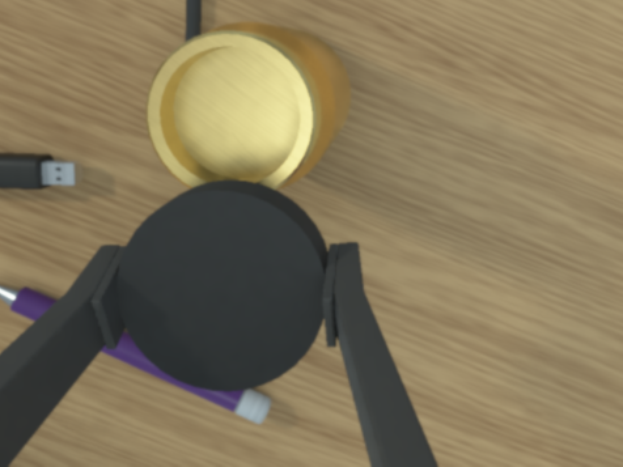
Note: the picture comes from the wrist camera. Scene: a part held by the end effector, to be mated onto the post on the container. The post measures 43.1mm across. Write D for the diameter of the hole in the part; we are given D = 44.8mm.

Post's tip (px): (230, 117)
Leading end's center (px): (235, 274)
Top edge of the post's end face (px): (227, 34)
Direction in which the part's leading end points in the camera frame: [0.01, -0.15, 0.99]
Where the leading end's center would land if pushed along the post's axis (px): (238, 270)
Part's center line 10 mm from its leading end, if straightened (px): (225, 288)
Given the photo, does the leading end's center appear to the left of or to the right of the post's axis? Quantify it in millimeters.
0.7 mm right
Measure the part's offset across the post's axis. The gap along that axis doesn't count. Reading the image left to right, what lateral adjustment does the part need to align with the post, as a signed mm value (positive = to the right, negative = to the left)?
-0.7 mm
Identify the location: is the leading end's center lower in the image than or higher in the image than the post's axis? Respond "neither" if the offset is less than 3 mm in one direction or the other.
Lower
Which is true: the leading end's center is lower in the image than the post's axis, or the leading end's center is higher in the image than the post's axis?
Lower
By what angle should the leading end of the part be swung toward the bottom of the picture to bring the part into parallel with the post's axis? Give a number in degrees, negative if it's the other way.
0
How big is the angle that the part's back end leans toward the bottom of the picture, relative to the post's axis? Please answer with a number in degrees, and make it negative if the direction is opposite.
0
